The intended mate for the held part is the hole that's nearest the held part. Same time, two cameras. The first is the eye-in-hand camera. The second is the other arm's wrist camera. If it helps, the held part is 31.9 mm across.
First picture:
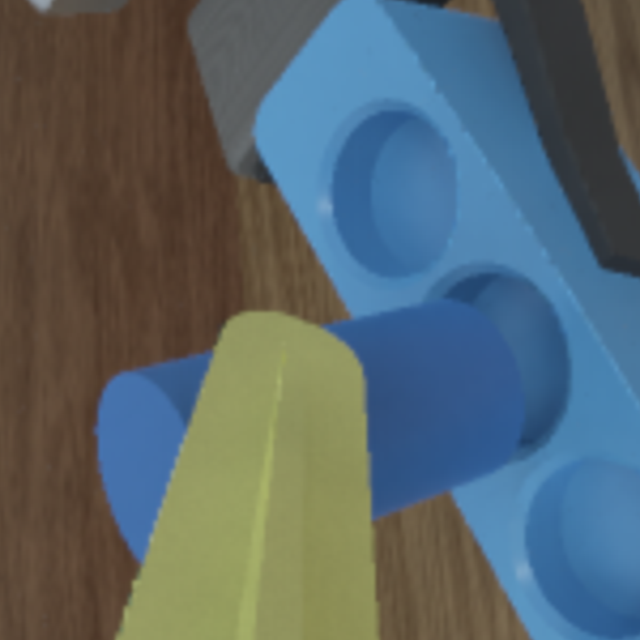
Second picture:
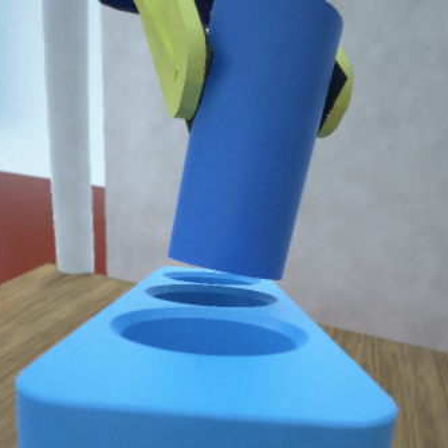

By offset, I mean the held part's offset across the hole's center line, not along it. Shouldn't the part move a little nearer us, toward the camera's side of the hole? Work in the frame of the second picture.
Yes
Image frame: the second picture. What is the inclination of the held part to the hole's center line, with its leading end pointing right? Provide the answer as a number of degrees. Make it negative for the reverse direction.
-8
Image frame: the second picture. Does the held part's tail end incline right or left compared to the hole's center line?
Right
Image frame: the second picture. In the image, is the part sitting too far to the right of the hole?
Yes
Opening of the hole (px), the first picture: (486, 364)
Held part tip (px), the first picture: (455, 389)
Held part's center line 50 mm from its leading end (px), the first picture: (213, 463)
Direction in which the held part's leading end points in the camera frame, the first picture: [0.74, -0.26, 0.62]
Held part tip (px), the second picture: (224, 266)
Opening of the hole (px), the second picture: (211, 294)
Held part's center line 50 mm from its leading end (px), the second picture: (266, 69)
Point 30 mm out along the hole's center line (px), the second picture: (219, 179)
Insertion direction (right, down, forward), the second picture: [-0.06, 0.97, 0.22]
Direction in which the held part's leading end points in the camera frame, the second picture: [-0.19, 0.96, 0.22]
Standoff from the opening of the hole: 8 mm
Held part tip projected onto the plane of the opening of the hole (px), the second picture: (222, 293)
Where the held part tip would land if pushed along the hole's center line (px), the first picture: (481, 383)
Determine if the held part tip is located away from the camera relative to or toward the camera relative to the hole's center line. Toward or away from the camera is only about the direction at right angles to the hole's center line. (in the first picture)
Away
